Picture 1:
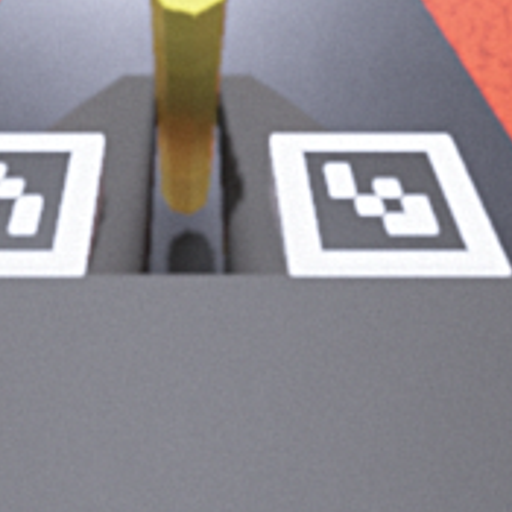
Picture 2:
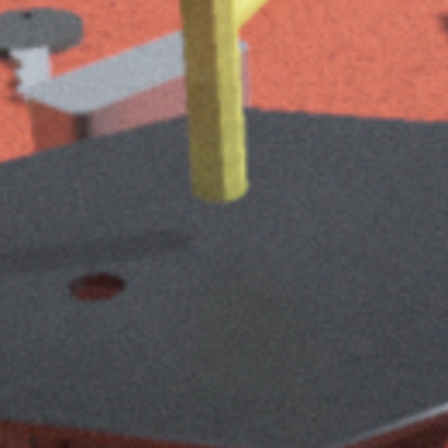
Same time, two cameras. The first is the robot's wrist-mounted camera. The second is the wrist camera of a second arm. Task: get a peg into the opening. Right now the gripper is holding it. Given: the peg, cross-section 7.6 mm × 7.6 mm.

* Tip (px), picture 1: (185, 189)
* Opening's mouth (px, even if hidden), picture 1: (269, 336)
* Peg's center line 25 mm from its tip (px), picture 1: (186, 139)
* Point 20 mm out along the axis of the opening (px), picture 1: (281, 315)
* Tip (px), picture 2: (219, 191)
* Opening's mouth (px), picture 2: (96, 286)
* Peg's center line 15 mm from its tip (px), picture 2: (213, 97)
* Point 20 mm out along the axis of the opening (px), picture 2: (82, 159)
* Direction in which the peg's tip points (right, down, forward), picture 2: [0.04, 0.83, 0.55]
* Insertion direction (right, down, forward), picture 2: [0.04, 0.83, 0.55]
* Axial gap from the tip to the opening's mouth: 7 mm
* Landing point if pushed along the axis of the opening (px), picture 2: (222, 234)
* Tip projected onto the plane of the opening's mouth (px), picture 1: (185, 201)
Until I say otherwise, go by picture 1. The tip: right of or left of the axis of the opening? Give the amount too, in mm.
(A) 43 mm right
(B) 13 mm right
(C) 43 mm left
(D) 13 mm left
D
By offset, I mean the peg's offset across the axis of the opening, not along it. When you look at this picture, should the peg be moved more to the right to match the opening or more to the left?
right
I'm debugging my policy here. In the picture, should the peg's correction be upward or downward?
Downward
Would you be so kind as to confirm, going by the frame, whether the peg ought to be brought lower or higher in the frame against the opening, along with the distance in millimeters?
Lower, 20 mm
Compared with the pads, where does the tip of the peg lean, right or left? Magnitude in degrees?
0°
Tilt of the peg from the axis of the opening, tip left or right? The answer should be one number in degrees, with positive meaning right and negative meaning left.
0
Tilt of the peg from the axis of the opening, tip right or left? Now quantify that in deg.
0°
